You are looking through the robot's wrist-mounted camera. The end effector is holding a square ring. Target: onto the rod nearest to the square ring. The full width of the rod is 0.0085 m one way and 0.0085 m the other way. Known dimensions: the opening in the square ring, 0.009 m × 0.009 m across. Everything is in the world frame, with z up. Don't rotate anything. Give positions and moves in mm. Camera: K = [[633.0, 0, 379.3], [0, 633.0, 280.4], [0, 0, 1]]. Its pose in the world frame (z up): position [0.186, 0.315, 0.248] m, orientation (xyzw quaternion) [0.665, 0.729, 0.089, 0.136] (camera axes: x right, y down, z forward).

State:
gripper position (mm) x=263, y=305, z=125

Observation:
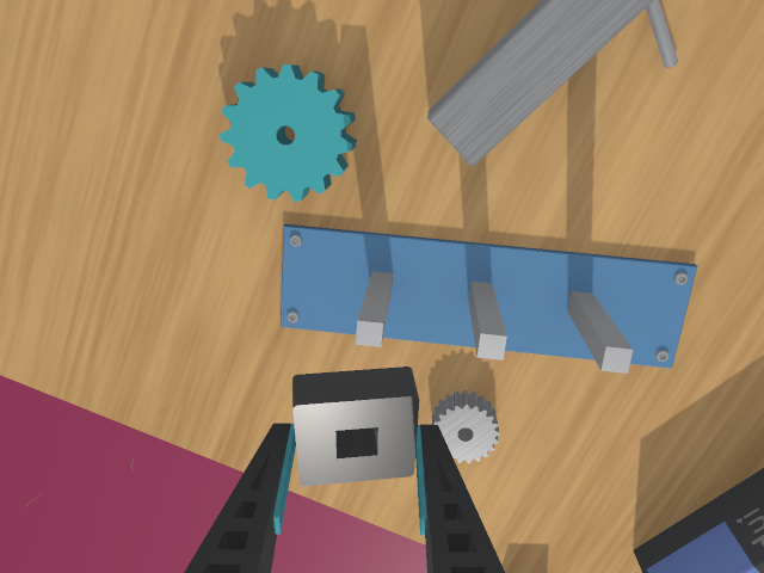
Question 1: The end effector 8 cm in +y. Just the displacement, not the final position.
x=0, y=80, z=0

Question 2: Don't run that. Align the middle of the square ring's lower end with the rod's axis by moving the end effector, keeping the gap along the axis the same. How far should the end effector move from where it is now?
x=8, y=-2, z=0
